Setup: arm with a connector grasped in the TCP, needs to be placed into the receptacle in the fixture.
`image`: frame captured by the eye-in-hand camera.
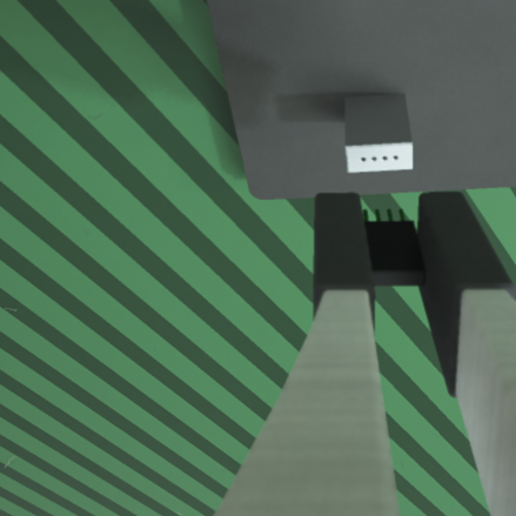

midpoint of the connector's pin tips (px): (383, 210)
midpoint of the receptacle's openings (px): (379, 158)
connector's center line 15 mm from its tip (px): (390, 255)
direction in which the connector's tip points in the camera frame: [0.00, -0.42, 0.91]
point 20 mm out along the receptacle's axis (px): (383, 219)
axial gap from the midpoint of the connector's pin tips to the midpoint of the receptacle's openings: 17.6 mm
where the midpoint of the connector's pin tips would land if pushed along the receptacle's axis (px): (379, 158)
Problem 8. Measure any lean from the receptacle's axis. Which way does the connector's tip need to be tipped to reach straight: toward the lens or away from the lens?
Toward the lens, by 9°.
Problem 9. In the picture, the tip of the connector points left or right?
left
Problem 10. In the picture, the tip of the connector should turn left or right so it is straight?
right
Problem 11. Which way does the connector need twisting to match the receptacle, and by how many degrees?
Counterclockwise, 5°
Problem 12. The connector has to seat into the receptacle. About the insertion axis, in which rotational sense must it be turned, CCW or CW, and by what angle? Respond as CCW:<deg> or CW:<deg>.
CCW:5
